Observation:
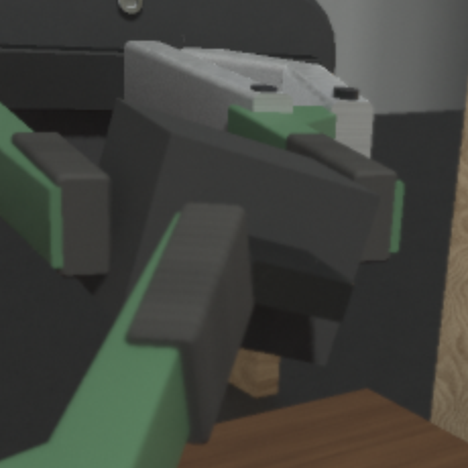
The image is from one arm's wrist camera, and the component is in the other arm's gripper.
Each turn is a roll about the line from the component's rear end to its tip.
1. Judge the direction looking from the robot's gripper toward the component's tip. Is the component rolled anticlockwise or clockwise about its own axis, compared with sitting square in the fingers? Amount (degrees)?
anticlockwise, 16°
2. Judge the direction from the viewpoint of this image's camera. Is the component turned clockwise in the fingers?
yes
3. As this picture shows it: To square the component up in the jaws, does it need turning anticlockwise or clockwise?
anticlockwise
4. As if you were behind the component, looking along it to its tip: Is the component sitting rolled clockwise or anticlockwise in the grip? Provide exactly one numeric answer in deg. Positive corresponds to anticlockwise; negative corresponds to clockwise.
16
